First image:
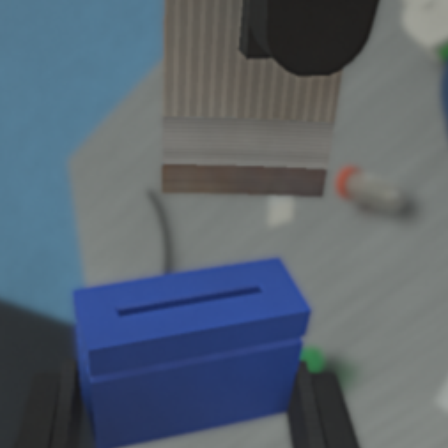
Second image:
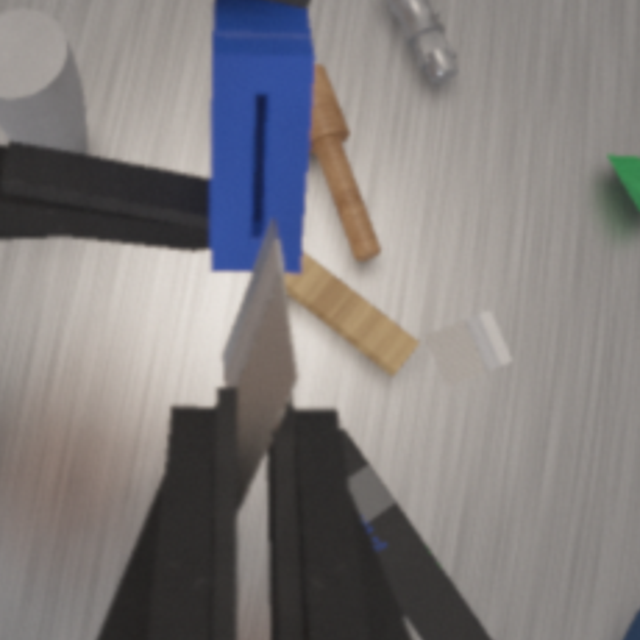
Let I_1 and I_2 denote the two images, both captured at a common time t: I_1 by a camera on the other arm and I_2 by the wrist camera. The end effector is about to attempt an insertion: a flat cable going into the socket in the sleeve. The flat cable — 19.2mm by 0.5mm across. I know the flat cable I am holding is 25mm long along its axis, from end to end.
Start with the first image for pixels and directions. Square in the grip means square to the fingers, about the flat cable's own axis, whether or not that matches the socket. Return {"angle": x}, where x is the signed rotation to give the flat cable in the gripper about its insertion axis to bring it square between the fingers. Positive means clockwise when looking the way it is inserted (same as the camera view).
{"angle": -15}
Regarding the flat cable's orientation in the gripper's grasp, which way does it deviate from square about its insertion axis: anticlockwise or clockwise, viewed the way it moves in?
Clockwise
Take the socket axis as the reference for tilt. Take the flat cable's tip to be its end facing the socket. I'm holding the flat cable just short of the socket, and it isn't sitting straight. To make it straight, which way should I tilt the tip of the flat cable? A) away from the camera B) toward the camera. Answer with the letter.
A
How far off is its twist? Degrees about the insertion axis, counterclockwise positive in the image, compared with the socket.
-15
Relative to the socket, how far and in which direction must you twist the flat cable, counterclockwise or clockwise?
Twist it 15° counterclockwise.
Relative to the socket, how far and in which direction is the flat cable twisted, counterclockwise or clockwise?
It's twisted 15° clockwise.
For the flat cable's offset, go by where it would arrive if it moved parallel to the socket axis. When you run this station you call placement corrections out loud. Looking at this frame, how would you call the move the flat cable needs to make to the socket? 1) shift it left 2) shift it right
1
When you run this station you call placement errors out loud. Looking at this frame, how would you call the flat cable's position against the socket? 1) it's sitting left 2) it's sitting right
2
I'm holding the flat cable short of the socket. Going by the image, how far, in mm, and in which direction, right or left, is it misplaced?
5.1 mm, right
